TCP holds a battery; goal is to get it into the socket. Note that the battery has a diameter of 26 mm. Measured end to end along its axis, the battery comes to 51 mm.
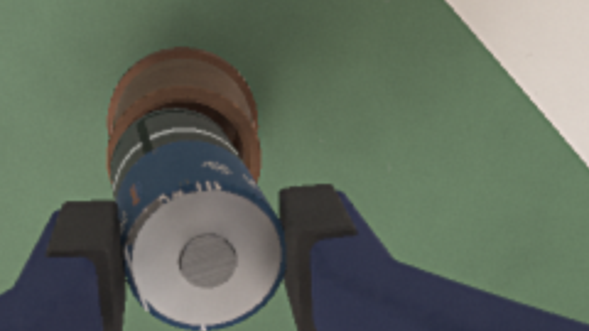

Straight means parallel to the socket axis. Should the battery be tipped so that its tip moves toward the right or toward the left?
Its tip should move toward the right.
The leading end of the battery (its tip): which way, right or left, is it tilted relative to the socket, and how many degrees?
Left, 6°
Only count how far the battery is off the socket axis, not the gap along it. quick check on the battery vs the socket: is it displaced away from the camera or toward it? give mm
toward the camera, 1.1 mm
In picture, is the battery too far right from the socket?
No
